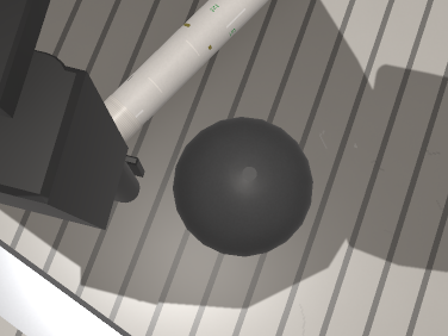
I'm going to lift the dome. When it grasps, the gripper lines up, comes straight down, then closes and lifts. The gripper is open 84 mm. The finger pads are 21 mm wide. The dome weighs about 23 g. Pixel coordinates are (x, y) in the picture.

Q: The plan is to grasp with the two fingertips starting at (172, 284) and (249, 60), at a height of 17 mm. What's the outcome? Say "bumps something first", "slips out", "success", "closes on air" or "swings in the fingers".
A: slips out
